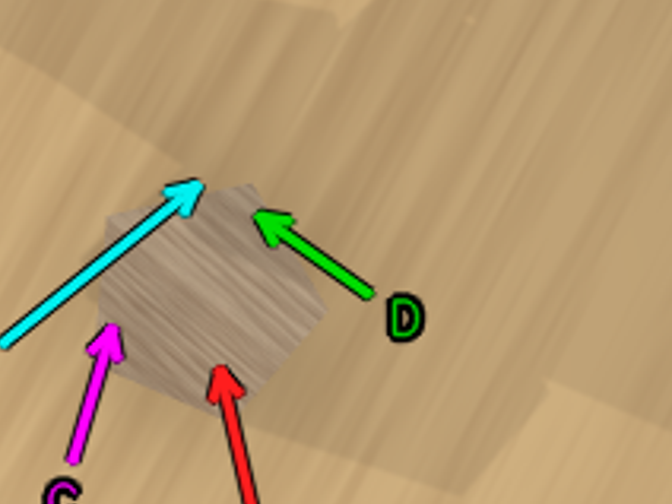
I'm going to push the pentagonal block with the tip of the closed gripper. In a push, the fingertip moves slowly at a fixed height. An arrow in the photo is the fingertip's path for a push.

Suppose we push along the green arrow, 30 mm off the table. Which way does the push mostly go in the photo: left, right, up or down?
left

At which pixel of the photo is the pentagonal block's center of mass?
(199, 304)

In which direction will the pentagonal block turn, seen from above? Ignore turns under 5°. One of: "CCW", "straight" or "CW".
CCW
